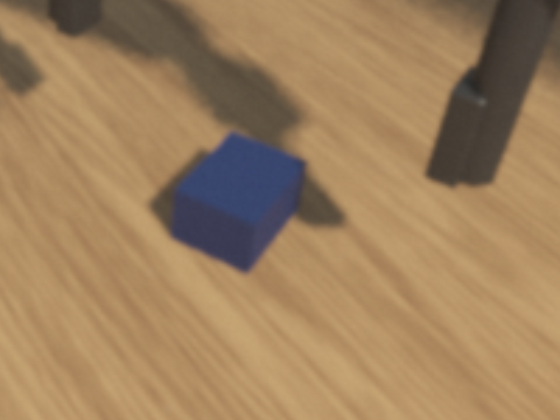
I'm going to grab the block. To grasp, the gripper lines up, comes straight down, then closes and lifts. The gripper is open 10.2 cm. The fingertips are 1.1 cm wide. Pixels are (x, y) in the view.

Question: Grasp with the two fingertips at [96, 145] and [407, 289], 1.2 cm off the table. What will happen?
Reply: It's held firmly, and lifts cleanly.
